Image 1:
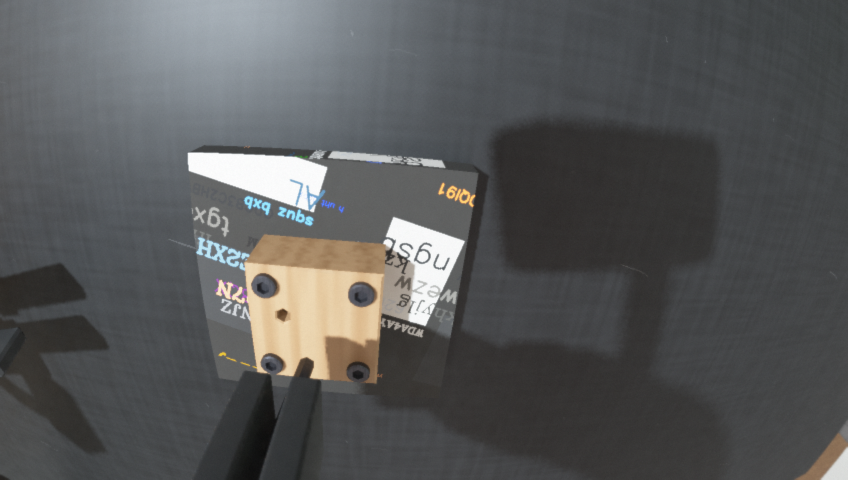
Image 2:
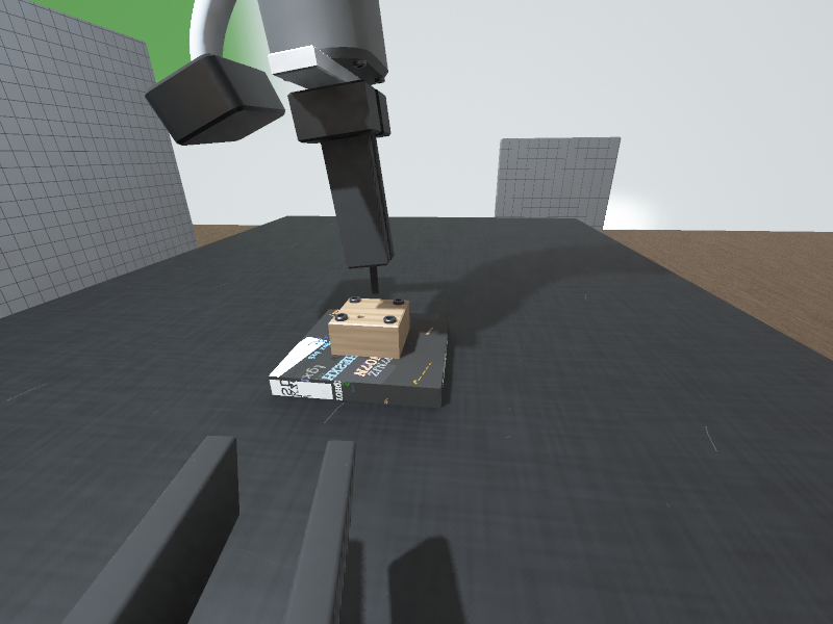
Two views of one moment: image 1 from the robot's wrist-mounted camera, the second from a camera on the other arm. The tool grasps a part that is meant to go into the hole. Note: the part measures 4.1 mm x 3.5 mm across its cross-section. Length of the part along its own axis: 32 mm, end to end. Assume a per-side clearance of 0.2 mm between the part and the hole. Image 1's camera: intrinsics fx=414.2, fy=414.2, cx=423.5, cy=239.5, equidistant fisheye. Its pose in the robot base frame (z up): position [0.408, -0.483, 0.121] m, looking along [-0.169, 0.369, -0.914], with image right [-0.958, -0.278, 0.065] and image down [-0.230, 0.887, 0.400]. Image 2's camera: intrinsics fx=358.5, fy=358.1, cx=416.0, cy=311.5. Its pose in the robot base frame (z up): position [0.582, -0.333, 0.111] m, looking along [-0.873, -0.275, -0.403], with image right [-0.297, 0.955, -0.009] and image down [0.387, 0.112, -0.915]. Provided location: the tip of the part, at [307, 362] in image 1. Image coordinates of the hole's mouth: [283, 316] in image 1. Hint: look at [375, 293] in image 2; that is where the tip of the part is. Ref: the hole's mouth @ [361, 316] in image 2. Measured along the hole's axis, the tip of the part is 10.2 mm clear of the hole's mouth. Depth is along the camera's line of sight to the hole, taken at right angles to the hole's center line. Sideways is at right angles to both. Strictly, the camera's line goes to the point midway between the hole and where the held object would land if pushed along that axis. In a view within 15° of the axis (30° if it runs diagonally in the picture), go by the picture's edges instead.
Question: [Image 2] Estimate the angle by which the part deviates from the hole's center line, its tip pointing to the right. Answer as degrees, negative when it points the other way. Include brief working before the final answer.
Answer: Tip at [375, 293]
10 mm back along its center line: [374, 277]
If it were straight, that would be at [374, 276]
The difference has a component of 0.4 px to the left
At about 1.87 px/mm, that's 0.4 / 1.87 = 0.2 mm
Its back end leans asin(0.2 / 10) = 1° that way, so its tip points to the right
Final answer: +1
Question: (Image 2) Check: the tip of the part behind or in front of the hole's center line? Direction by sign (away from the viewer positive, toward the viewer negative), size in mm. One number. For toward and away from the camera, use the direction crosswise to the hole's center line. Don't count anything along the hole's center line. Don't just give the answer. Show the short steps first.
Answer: Image 2: tip at [375, 293], hole at [361, 316]
Image 1: tip at [307, 362], hole at [283, 316]
Let g be the gap along the axis, d the offset away from image 2's camera, and s the offset to the right in image 2
s ≈ 8.6 mm
In image 2 it looks 11.7 mm out along the axis: 0.91 g + 0.41 d - 0.01 s = 11.7
In image 1 it looks 10.0 mm across the axis (right is positive): 0.8 d + 0.6 s = 10.0
Solving: g = 10.2 mm, d = 6.1 mm
Final answer: +6.1
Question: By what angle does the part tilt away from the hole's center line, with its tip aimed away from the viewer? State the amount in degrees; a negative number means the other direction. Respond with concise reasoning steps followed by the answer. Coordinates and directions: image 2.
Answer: Tip at [375, 293]
10 mm back along its center line: [374, 277]
If it were straight, that would be at [374, 276]
The difference has a component of 0.5 px toward the viewer
At about 0.58 px/mm, that's 0.5 / 0.58 = 0.9 mm
Its back end leans asin(0.9 / 10) = 5° that way, so its tip points away from the viewer
Final answer: +5
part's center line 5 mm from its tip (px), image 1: [302, 374]
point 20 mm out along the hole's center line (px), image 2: [358, 281]
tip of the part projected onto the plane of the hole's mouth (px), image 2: [376, 310]
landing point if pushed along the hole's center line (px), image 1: [313, 338]
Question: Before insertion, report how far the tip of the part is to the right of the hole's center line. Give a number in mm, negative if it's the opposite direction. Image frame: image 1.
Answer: +9.8
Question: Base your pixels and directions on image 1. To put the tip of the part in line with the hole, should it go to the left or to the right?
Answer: left
